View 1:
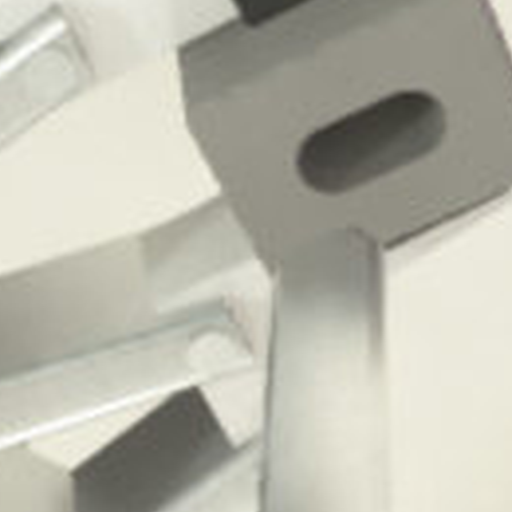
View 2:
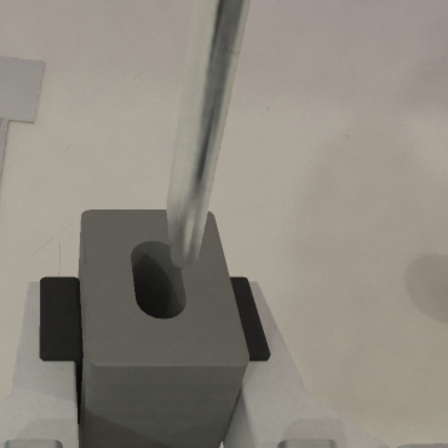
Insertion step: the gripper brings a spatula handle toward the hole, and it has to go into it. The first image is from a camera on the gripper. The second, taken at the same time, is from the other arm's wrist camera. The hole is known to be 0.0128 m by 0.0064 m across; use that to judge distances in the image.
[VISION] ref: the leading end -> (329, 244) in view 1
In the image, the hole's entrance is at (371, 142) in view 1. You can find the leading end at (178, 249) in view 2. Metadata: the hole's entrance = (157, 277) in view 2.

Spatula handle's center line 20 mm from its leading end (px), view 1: (326, 384)
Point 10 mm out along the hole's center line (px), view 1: (386, 200)
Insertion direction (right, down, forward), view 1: [0.01, -0.57, 0.82]
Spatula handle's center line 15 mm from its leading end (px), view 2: (193, 162)
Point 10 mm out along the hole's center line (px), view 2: (166, 225)
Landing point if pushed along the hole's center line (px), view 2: (166, 311)
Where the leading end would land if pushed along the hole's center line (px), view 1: (314, 175)

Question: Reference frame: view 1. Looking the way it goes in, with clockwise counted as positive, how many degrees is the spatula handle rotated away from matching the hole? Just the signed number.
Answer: +3

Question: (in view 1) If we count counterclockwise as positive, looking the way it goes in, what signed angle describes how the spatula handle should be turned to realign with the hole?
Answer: 3°

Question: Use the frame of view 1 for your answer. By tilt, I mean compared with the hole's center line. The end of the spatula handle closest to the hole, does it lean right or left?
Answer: It leans right.

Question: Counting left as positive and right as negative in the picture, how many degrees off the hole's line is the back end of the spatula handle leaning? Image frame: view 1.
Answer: 7°

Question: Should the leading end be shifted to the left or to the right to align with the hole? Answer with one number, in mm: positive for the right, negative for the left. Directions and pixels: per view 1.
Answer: +5.1

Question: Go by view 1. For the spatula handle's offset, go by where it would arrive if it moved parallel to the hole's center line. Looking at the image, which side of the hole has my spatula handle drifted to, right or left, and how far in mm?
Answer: Left, 5.1 mm

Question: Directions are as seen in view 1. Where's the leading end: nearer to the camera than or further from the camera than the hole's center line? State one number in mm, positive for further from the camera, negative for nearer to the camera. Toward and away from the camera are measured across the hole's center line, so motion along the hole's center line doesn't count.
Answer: +1.6

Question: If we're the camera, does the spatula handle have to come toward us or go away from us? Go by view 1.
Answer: toward us

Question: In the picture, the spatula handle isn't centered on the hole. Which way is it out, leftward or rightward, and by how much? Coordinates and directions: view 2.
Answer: Rightward, 1.9 mm

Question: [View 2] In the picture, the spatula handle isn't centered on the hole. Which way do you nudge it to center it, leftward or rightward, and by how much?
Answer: Leftward, 1.9 mm
